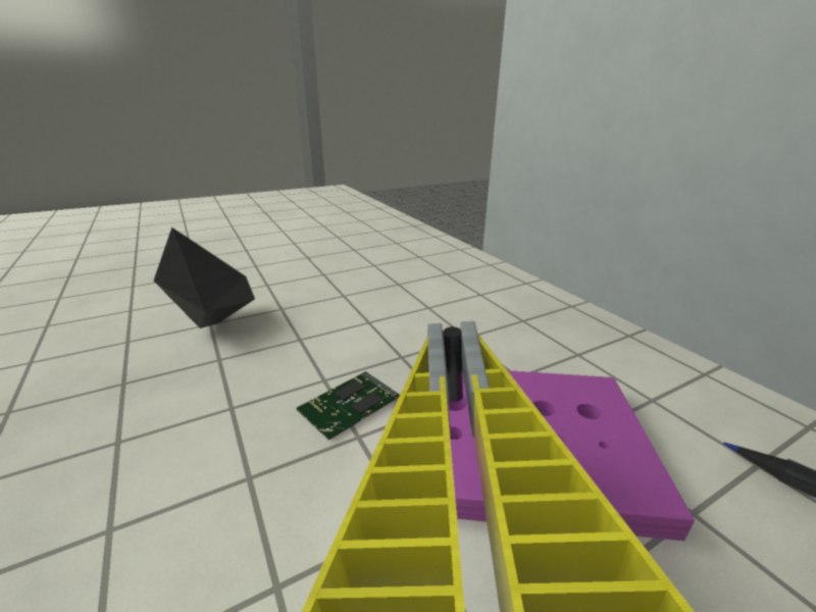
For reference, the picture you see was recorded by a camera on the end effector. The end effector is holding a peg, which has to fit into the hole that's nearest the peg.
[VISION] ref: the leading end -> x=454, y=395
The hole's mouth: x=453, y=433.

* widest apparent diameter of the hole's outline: 18 px
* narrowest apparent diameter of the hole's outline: 13 px
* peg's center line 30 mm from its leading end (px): x=452, y=332
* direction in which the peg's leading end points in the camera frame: [0.09, 0.86, 0.50]
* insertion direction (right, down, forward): [-0.01, 0.89, 0.45]
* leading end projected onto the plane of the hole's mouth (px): x=451, y=441
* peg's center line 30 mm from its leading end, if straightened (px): x=459, y=329
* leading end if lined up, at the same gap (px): x=457, y=388
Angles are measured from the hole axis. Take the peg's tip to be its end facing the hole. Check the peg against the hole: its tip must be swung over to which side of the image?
Left
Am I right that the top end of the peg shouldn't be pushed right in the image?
No
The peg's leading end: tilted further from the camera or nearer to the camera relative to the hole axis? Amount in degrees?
further, 4°
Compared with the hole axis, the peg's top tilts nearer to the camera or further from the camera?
nearer
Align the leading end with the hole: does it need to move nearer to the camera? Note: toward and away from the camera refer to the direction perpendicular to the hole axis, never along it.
no
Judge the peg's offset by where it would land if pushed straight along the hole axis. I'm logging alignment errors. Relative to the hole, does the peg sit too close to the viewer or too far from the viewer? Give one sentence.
It sits too close to the viewer.
